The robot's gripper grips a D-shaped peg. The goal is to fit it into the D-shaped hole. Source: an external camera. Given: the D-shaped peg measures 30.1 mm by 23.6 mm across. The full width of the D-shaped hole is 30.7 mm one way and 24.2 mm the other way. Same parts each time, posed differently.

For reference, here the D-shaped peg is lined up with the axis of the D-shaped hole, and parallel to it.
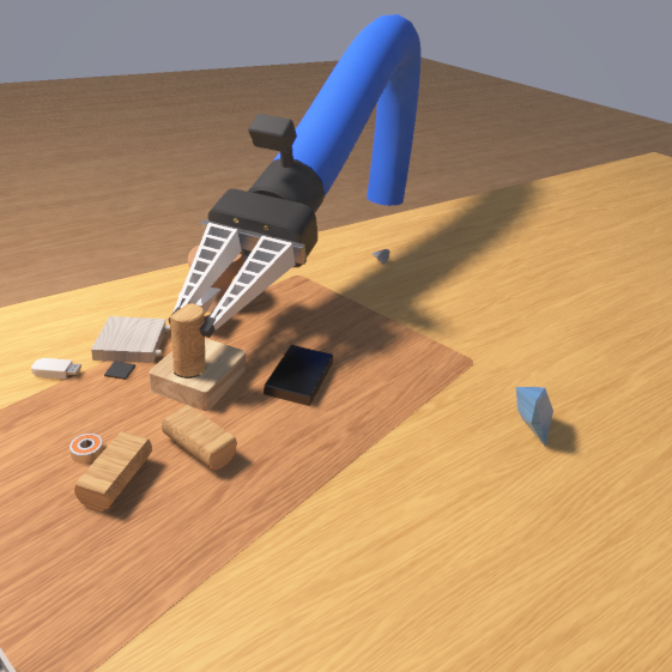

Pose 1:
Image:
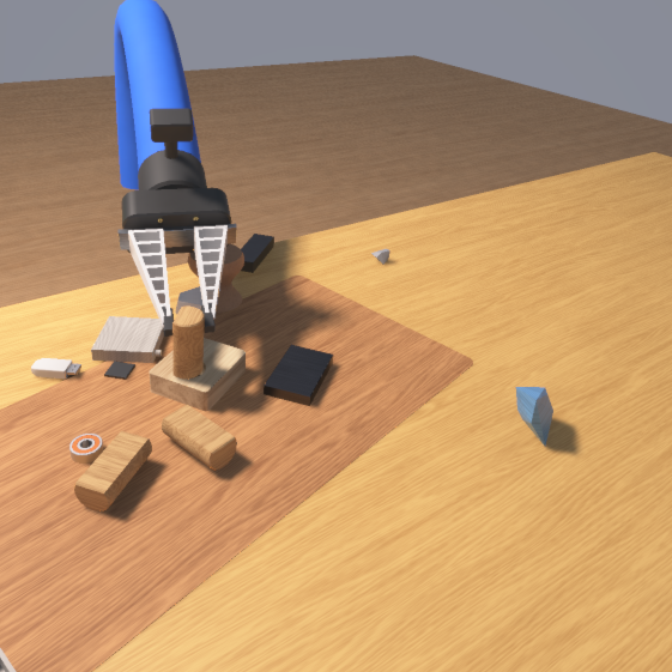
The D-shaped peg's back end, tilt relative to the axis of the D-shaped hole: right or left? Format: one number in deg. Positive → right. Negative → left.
2

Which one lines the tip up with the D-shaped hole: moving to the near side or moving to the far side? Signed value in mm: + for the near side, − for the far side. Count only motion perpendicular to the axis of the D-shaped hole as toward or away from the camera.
-4

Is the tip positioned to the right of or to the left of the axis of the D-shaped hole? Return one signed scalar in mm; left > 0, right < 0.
3
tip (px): (186, 368)
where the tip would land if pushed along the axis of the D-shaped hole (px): (186, 371)
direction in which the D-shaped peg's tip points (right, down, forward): [-0.12, 0.84, 0.53]

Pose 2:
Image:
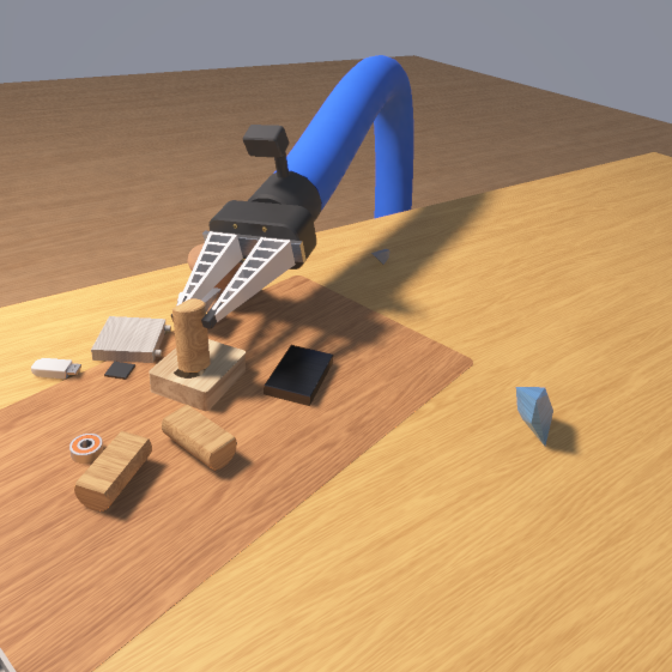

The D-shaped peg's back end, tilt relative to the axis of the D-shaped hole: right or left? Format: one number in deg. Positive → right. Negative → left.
-3

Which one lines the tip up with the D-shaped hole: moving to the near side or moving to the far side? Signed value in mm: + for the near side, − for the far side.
1

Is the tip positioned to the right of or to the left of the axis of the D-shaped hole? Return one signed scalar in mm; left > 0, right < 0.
-4
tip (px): (194, 365)
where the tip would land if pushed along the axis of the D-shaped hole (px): (194, 367)
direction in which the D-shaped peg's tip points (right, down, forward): [0.02, 0.94, 0.33]

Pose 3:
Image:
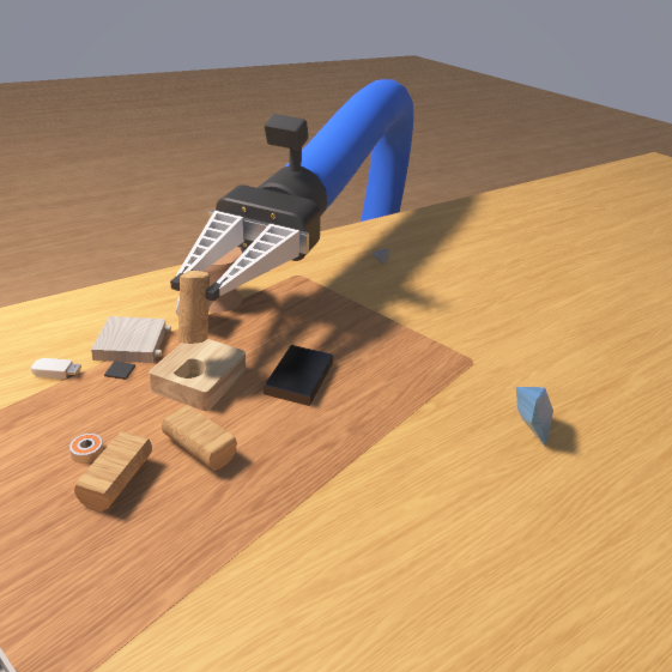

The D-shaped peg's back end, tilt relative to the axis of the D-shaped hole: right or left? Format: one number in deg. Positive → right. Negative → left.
4

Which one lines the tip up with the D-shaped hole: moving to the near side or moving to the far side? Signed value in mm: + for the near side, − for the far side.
3

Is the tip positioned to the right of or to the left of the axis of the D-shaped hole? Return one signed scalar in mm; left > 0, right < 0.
-3
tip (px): (190, 339)
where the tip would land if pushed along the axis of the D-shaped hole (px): (192, 365)
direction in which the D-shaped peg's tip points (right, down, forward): [-0.07, 0.98, 0.17]

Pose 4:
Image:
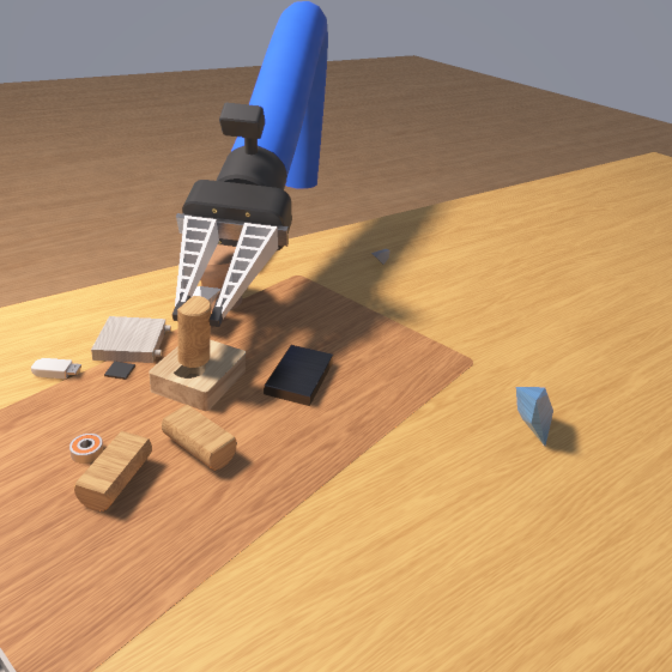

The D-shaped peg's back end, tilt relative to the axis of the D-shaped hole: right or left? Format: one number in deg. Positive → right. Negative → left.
2

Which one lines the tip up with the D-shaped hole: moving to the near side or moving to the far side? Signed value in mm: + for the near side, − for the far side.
5

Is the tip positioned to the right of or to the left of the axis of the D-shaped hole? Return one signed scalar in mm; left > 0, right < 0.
-4
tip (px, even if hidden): (193, 357)
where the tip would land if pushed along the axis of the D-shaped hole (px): (193, 364)
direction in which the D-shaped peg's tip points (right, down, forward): [-0.12, 0.84, 0.53]

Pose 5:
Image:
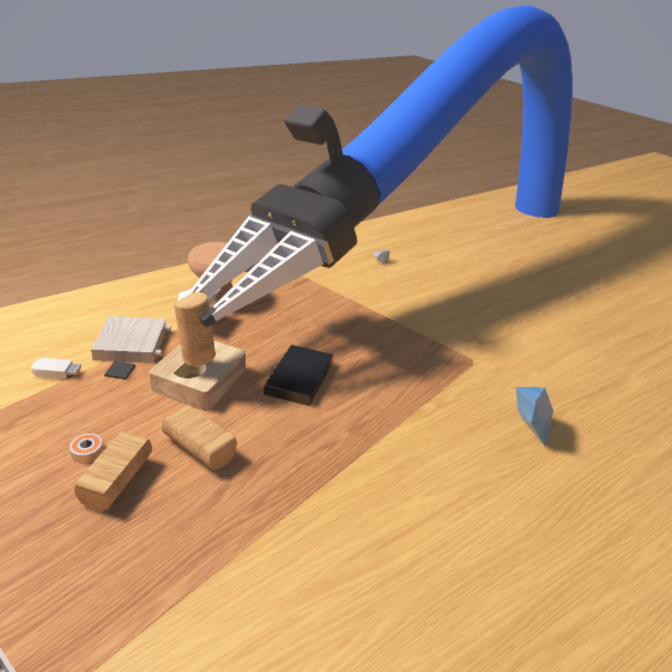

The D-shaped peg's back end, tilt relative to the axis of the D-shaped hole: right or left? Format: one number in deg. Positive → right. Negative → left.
-5

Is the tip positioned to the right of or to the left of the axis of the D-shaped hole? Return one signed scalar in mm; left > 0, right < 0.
-9
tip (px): (199, 357)
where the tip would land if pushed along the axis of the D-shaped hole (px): (199, 368)
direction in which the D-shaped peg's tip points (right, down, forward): [0.04, 0.90, 0.43]

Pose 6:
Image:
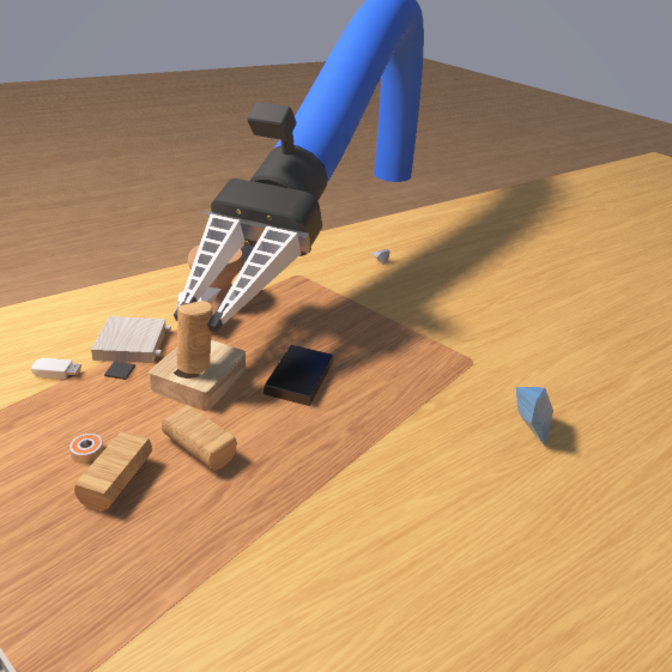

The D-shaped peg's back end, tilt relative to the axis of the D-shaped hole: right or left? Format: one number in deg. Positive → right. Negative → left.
4

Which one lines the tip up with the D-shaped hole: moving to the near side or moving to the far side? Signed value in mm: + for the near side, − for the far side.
-3

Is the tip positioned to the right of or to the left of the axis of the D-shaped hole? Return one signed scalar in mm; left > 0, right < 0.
-4
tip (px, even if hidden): (193, 365)
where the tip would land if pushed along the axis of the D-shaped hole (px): (193, 369)
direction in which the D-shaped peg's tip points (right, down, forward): [-0.11, 0.92, 0.39]

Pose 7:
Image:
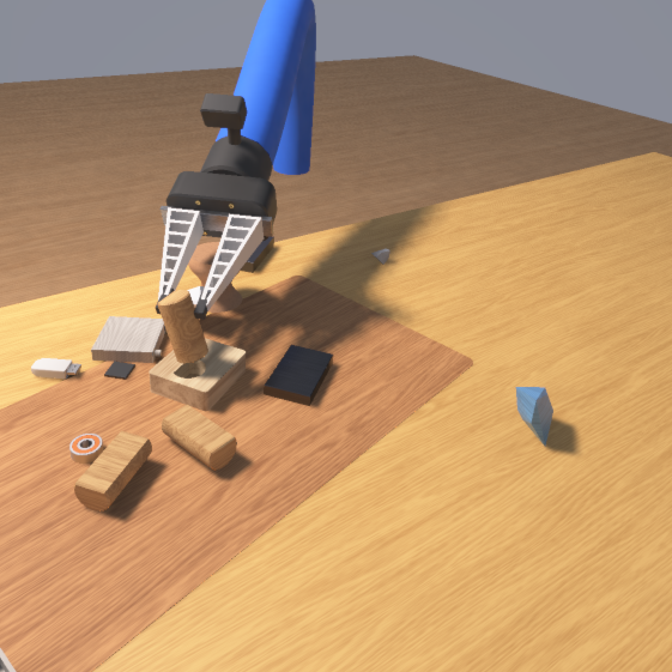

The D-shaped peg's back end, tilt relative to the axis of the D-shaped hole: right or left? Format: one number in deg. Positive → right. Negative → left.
-14

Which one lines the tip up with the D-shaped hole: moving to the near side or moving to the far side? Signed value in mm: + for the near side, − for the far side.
2

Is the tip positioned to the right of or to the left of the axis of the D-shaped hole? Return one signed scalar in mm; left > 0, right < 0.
-4
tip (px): (193, 355)
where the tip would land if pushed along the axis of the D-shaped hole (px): (193, 366)
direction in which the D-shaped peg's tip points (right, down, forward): [0.22, 0.91, 0.36]
